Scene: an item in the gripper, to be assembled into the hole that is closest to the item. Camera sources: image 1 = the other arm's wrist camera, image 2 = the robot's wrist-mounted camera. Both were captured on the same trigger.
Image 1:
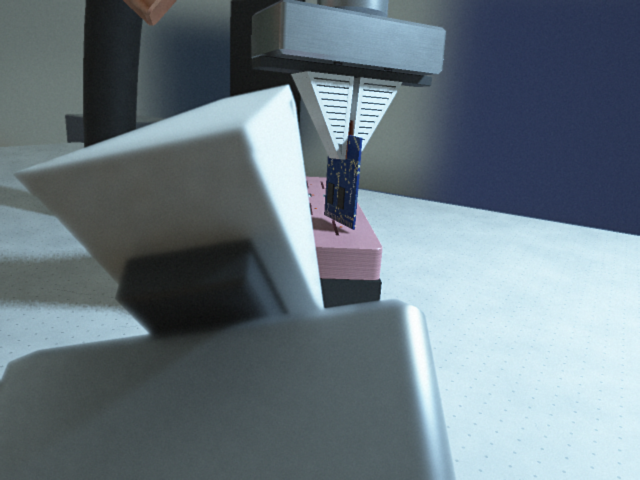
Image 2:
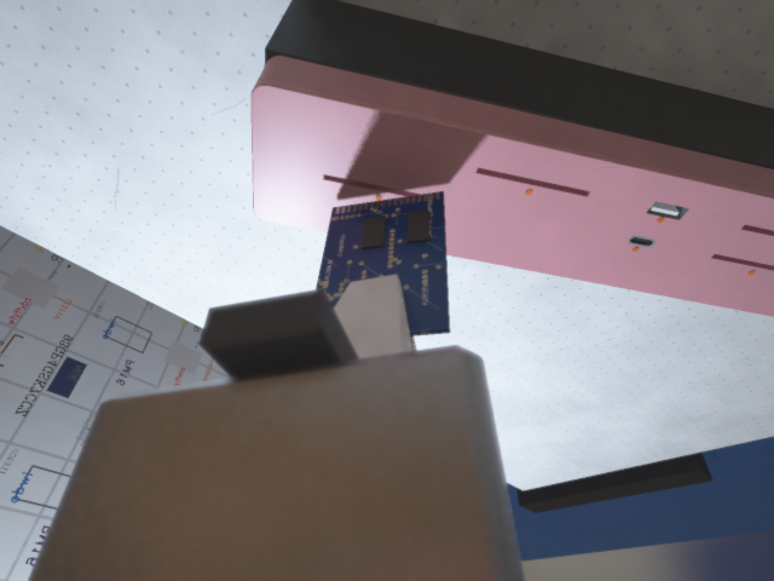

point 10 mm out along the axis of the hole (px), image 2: (378, 207)
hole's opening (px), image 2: (380, 188)
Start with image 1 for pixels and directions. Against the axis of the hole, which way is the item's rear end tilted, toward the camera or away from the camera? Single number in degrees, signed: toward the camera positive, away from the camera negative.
0
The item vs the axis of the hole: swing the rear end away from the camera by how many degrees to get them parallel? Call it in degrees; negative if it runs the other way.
0
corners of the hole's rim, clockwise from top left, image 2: (323, 174), (437, 197), (435, 202), (323, 179)
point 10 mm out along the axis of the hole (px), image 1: (336, 211)
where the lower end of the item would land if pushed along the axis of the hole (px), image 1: (338, 225)
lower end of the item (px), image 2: (387, 200)
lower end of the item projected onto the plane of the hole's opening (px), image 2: (387, 196)
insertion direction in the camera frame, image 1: [-0.06, 0.96, 0.29]
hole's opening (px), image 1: (335, 226)
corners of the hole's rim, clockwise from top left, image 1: (331, 219), (334, 219), (339, 235), (335, 235)
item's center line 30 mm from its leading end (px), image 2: (381, 264)
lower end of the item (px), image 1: (338, 222)
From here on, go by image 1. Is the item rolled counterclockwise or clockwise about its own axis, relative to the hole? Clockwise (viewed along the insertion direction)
counterclockwise
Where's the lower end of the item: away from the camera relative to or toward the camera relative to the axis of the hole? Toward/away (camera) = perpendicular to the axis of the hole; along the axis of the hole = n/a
away
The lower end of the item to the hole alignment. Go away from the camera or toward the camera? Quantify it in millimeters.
toward, 3.1 mm
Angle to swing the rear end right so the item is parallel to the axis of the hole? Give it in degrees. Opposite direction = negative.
0
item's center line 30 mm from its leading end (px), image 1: (342, 176)
